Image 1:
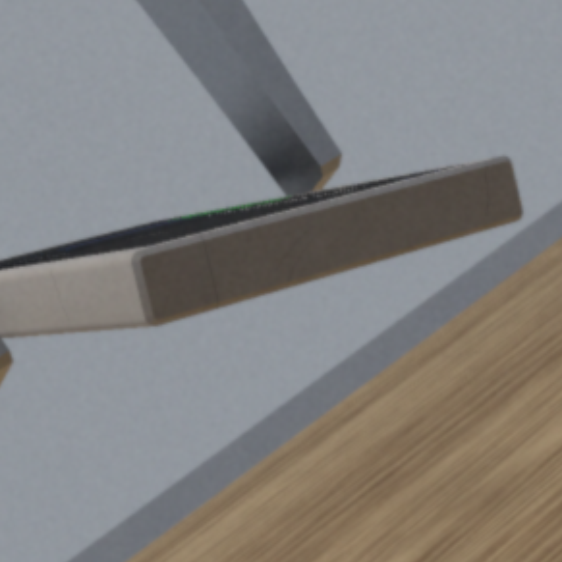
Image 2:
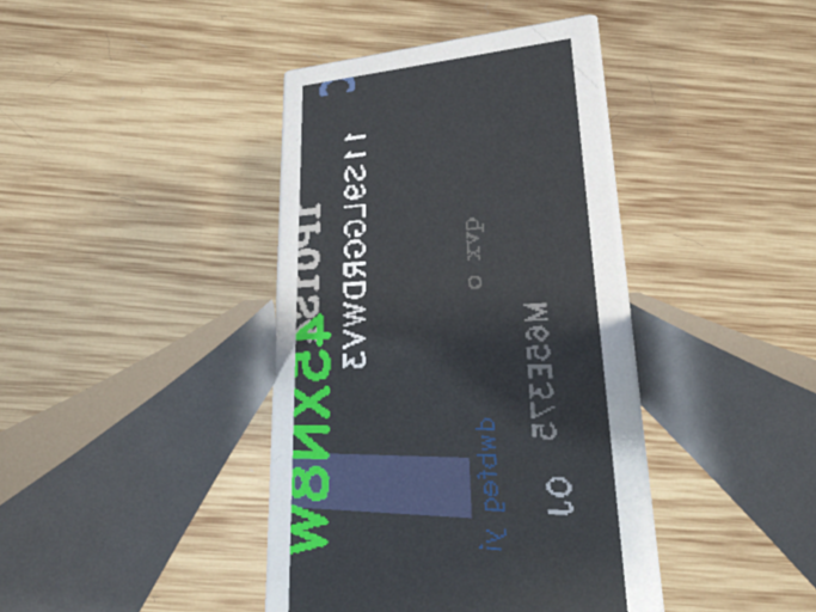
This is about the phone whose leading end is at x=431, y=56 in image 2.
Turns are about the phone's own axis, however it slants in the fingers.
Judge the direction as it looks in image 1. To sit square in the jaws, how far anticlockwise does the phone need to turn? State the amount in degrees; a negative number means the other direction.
15
